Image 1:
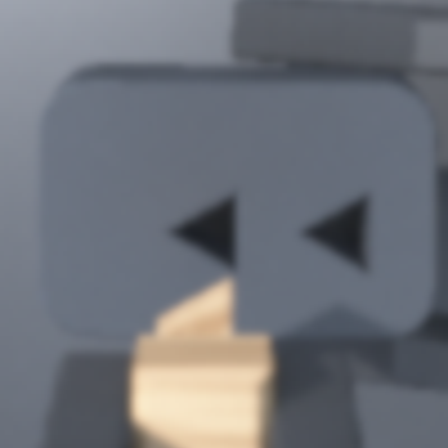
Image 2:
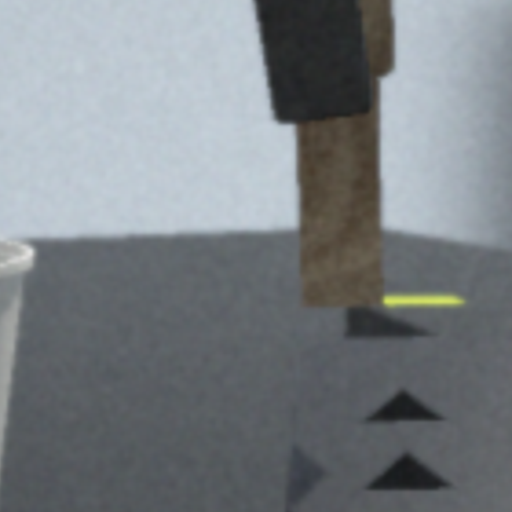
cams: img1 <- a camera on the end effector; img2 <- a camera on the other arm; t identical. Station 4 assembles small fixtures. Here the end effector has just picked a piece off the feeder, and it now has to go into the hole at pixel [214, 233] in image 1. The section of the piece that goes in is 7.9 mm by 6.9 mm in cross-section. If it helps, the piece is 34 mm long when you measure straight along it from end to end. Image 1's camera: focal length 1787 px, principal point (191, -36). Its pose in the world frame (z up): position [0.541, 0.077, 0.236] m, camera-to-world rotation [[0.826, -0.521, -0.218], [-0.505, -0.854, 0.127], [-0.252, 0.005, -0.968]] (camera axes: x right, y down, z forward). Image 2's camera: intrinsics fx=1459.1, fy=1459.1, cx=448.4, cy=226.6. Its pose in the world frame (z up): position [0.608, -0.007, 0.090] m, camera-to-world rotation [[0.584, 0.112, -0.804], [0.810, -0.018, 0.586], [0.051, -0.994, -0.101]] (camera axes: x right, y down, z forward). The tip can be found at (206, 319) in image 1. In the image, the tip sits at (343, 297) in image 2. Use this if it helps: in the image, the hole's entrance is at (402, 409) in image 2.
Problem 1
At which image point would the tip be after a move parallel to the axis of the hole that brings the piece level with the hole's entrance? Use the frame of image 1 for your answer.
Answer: (207, 288)
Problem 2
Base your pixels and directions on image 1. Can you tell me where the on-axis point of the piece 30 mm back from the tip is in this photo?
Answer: (202, 421)
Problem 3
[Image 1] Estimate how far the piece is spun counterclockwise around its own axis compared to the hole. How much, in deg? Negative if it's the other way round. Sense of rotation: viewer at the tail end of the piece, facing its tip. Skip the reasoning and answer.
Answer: 0
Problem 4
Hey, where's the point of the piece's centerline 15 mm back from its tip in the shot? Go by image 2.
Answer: (338, 152)
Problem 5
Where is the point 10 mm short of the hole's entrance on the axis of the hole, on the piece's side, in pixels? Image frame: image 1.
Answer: (213, 254)
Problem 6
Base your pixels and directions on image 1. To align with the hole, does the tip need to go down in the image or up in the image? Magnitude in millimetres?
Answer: Up, 5.9 mm
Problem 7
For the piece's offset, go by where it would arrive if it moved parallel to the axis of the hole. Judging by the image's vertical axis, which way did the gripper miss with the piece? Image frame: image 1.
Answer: Down
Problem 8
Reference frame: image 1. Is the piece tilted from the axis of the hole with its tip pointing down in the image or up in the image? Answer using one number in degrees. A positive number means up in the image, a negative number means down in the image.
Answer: 1
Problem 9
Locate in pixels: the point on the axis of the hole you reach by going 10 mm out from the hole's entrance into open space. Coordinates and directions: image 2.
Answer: (402, 318)
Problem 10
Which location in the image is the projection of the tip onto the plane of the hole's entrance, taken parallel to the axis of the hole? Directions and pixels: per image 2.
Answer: (345, 407)
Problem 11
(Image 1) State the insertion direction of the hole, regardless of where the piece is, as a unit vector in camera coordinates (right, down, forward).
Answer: [0.02, -0.06, 1.00]
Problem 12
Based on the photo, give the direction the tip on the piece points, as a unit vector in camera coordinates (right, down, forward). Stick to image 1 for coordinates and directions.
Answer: [0.02, -0.07, 1.00]
